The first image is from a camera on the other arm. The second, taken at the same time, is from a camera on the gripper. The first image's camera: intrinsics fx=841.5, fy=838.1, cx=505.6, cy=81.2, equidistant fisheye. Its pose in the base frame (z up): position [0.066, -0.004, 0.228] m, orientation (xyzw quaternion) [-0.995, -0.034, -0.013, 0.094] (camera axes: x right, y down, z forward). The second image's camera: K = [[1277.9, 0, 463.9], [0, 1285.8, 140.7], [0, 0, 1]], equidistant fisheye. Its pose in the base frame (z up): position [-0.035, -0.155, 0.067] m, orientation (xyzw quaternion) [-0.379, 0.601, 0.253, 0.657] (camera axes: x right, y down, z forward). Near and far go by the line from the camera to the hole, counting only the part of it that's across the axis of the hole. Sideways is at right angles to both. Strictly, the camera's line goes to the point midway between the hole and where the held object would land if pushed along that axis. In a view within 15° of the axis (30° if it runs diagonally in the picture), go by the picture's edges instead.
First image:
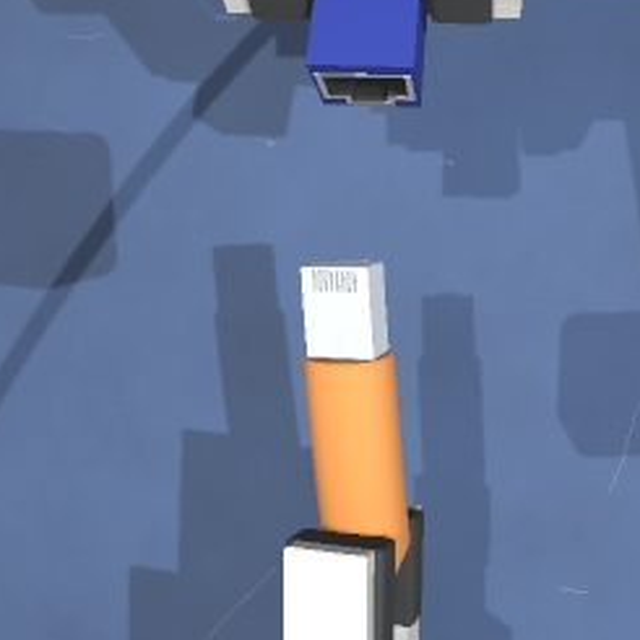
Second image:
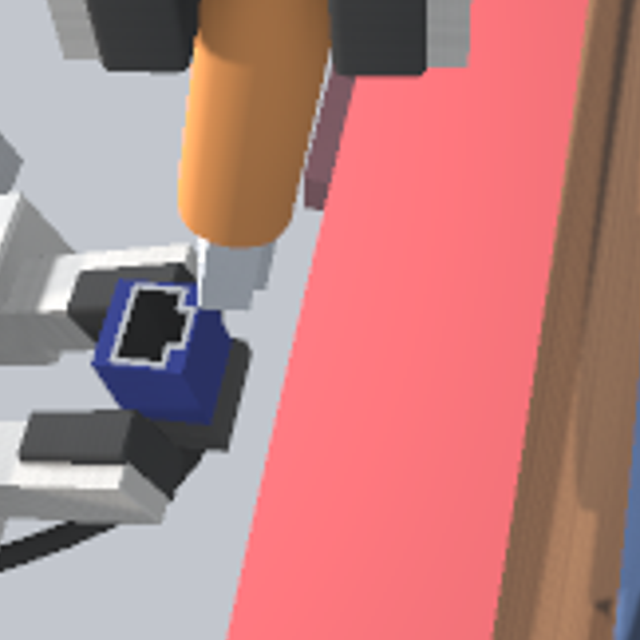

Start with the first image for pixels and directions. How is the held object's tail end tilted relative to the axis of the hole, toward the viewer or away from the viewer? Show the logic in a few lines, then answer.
If it were straight, the held object would be seen about 79° from end-on
It's seen about 97° from end-on
Its tail end leans 97 - 79 = 18° away from the viewer, so its tip points toward the viewer
So: Away

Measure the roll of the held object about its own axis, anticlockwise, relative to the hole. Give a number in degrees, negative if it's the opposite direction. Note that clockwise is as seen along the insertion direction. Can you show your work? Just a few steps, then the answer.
Across its tip, its midline runs from [309, 263] to [375, 264]
Matched to the hole, that would run from [306, 265] to [377, 263]
So it's rolled about 15° anticlockwise
So: 15

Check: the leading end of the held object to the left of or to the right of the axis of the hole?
Left

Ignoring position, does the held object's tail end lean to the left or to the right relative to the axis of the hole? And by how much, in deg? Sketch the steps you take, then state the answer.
Tip at [341, 264]
30 mm back along its center line: [355, 440]
If it were straight, that would be at [330, 450]
The difference has a component of 25.0 px to the right
At about 6.26 px/mm, that's 25.0 / 6.26 = 4.0 mm
Its tail end leans asin(4.0 / 30) = 8° that way, so its tip points to the left
So: 8 deg right

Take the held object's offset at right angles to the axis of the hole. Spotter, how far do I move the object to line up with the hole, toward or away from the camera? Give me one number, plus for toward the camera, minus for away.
+19.8 mm

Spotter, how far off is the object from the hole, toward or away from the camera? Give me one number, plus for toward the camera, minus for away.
-19.8 mm

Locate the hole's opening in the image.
[365, 87]

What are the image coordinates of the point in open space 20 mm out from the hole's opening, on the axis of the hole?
[354, 218]

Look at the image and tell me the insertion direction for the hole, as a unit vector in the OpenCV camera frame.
[0.02, -0.91, 0.41]

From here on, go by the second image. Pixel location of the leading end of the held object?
[223, 273]

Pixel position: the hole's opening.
[148, 324]

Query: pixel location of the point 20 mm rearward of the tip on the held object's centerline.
[239, 175]

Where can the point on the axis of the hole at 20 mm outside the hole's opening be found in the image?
[106, 247]

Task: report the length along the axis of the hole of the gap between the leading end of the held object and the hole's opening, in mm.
22.9

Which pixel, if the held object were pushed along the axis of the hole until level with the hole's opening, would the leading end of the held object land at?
[263, 363]

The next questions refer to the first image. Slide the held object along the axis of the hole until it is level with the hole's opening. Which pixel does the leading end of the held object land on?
[352, 131]
